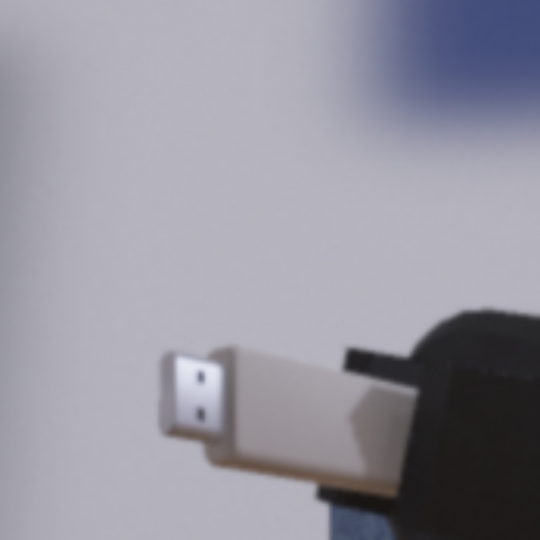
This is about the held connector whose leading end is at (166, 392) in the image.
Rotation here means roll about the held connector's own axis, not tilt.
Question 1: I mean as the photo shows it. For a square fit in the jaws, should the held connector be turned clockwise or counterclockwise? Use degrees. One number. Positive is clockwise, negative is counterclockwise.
19
